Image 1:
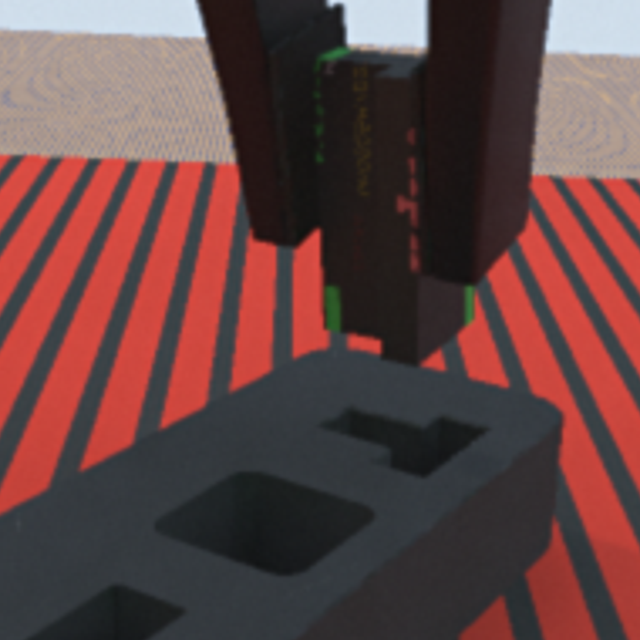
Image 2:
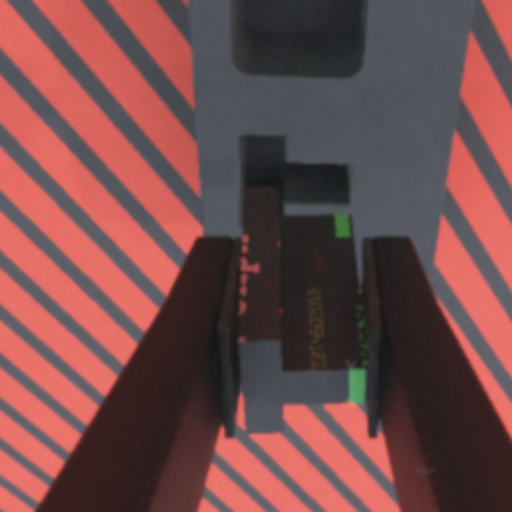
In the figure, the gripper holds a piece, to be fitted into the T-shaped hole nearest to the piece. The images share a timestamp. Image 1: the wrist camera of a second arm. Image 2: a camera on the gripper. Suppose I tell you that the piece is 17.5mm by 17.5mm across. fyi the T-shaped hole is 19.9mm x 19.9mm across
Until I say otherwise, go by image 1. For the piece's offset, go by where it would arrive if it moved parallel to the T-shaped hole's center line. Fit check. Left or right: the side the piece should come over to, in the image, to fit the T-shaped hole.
Right
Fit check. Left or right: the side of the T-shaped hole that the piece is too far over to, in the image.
Left
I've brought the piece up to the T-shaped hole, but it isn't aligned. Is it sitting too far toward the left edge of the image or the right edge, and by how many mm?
The left edge, 2 mm
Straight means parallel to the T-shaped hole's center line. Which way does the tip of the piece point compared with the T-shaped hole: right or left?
Right
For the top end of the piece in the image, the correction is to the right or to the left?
right
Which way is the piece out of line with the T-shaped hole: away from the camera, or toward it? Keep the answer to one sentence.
It is out of line toward the camera.
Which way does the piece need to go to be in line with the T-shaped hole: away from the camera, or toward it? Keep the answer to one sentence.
It needs to go away from the camera.
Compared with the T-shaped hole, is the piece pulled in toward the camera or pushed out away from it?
Pulled in
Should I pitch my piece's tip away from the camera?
No.
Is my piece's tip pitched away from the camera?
Yes.
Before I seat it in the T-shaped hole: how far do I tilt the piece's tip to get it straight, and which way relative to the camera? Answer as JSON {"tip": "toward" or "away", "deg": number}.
{"tip": "toward", "deg": 3}
